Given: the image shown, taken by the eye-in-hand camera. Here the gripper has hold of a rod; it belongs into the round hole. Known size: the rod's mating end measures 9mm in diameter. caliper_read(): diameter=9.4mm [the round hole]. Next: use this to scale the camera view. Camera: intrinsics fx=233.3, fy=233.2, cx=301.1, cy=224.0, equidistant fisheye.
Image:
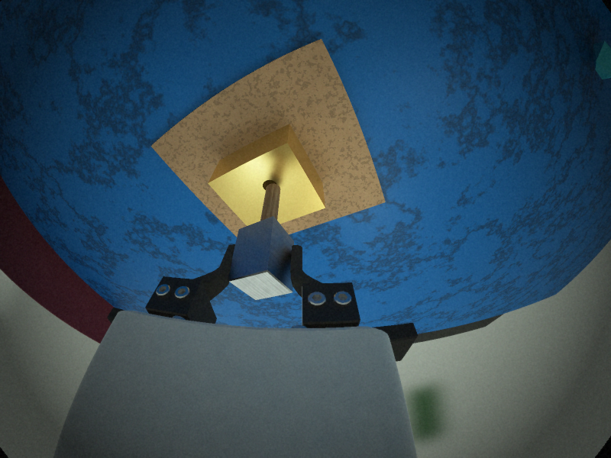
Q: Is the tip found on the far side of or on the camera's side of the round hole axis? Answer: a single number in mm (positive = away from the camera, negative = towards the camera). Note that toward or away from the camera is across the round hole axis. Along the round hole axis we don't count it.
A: -0.8
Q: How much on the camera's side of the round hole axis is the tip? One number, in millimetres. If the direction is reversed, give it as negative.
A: 0.8
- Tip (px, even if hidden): x=273, y=188
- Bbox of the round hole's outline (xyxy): [262, 179, 277, 191]
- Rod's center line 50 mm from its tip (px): x=264, y=253
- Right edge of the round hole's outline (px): x=277, y=187
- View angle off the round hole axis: 38 degrees
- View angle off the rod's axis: 38 degrees
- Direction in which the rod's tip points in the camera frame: [0.00, -0.72, 0.69]
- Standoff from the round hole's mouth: 2.9 mm
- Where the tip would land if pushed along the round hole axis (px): x=273, y=185
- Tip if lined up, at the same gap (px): x=269, y=188
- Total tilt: 0 degrees
